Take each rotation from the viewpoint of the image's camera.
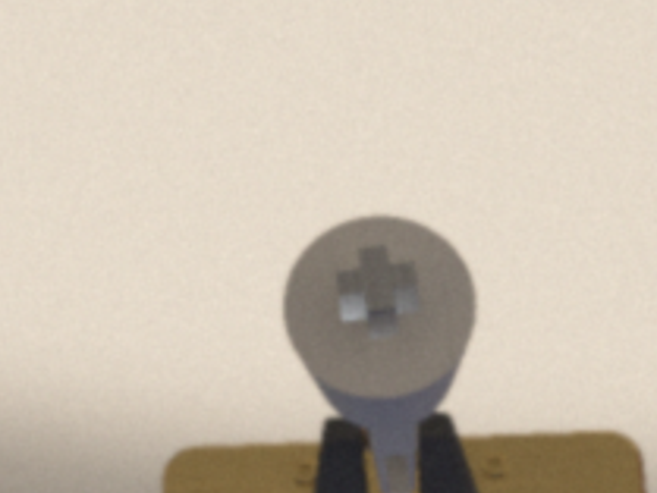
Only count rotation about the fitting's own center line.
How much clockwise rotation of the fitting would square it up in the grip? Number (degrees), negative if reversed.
6
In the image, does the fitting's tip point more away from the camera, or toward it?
toward
